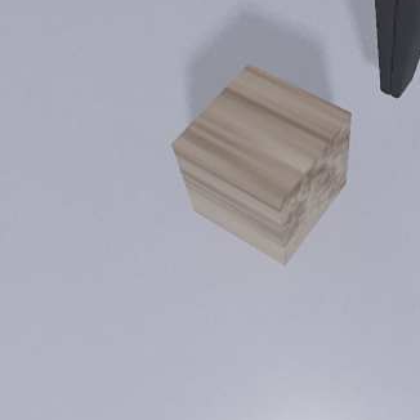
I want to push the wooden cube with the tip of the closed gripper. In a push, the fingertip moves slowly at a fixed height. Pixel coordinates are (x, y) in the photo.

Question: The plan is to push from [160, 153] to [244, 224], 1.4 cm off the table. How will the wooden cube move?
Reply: It slides, and turns counterclockwise by about 45° (seen from above).
